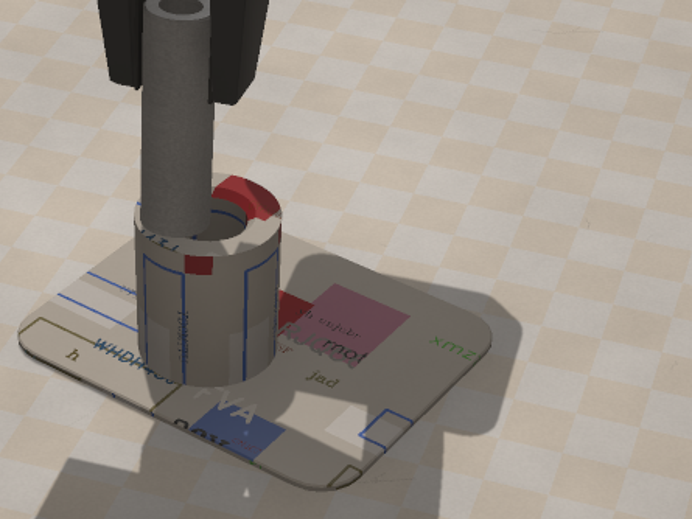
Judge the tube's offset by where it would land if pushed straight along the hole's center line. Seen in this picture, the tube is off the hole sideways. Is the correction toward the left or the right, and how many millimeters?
Toward the right, 7.0 mm
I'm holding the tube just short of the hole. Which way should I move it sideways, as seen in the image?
Right.
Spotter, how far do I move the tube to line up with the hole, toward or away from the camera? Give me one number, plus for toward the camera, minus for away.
-5.1 mm
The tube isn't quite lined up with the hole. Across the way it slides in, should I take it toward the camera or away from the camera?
away
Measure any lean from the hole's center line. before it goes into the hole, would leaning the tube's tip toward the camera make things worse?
yes
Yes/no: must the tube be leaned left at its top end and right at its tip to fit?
yes
